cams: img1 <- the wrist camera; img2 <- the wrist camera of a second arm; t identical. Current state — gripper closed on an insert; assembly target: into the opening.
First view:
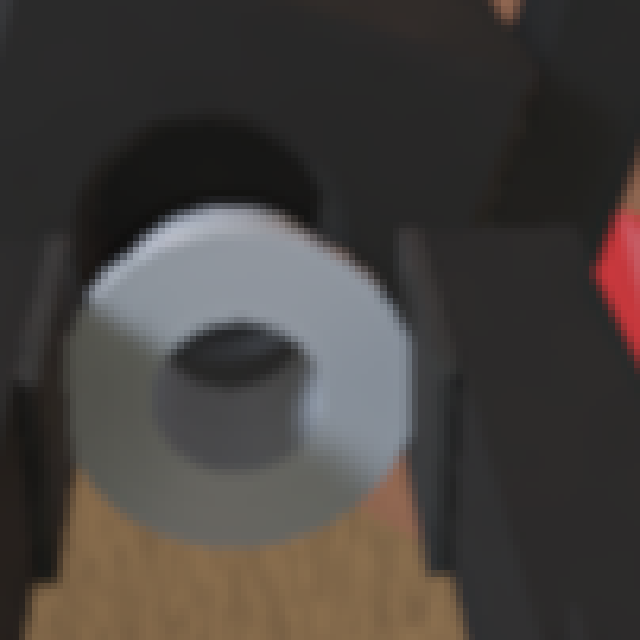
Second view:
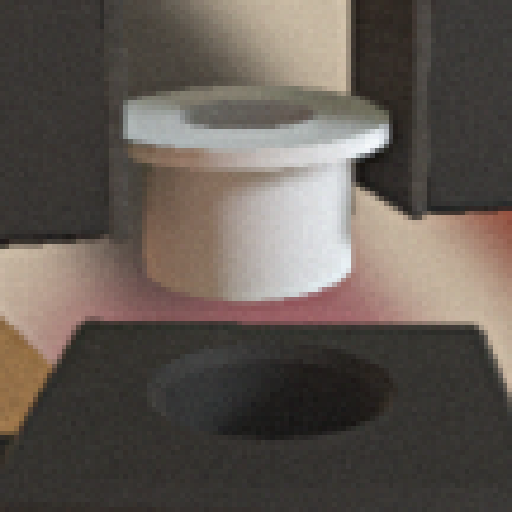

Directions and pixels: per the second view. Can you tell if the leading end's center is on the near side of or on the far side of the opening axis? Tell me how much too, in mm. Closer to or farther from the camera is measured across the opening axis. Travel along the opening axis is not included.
far side, 1.3 mm
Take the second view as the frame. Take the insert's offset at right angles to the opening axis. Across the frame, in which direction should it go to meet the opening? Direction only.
right
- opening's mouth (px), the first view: (209, 241)
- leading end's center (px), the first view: (230, 319)
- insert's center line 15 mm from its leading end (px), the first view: (236, 389)
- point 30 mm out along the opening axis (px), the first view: (207, 384)
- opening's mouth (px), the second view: (271, 386)
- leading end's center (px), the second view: (248, 262)
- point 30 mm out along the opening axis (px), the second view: (271, 123)
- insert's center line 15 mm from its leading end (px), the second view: (246, 130)
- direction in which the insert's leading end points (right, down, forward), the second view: [0.01, 0.95, 0.30]
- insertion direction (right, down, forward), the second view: [0.00, 0.97, 0.24]
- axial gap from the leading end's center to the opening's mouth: 14.2 mm
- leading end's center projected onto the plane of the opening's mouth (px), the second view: (249, 382)
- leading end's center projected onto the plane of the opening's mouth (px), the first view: (230, 257)
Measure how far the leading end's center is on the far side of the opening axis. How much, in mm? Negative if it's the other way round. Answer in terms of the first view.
1.8
